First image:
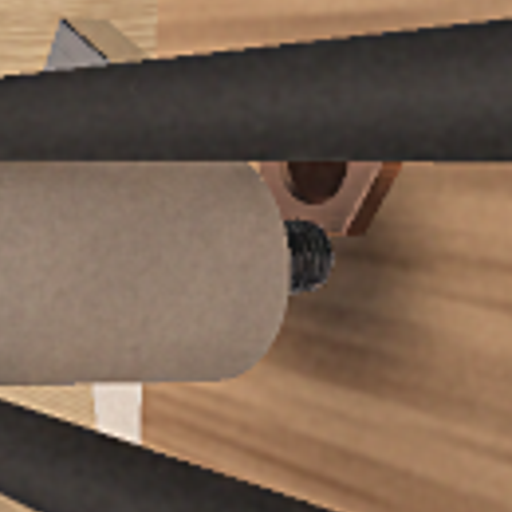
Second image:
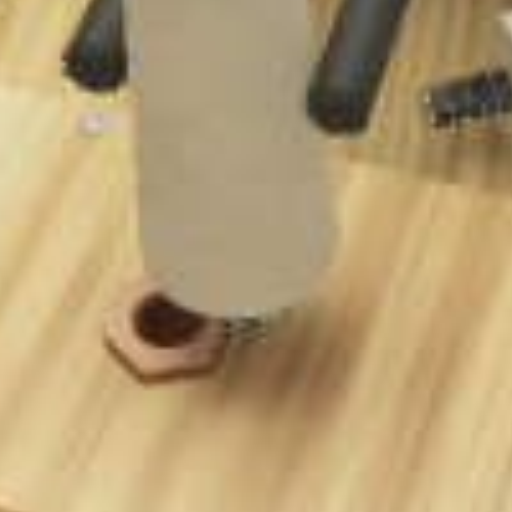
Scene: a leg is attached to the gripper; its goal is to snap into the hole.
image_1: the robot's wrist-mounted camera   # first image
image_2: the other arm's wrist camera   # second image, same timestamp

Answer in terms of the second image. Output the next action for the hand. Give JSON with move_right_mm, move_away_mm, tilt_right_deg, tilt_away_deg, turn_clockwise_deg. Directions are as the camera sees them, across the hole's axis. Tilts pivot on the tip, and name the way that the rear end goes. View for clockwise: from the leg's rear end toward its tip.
{"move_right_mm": -12.8, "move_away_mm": 3.1, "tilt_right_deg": 0, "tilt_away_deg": 0, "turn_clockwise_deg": 0}
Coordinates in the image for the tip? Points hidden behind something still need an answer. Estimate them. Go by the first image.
(307, 255)
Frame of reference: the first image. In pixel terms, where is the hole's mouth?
(312, 159)
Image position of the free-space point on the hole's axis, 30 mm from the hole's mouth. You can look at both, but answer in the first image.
(138, 159)
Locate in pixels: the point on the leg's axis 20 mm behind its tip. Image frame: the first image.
(192, 261)
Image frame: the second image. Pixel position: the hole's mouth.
(167, 317)
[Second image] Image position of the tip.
(247, 310)
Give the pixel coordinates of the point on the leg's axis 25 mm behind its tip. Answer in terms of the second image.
(236, 210)
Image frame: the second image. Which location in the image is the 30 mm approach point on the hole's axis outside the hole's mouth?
(148, 197)
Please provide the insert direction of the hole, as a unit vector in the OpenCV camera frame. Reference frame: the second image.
[0.04, 0.65, 0.76]
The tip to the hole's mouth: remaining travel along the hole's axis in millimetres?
3 mm
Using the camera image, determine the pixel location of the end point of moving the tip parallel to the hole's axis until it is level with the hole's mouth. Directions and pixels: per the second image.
(248, 322)
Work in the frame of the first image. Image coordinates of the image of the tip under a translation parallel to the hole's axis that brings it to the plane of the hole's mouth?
(324, 254)
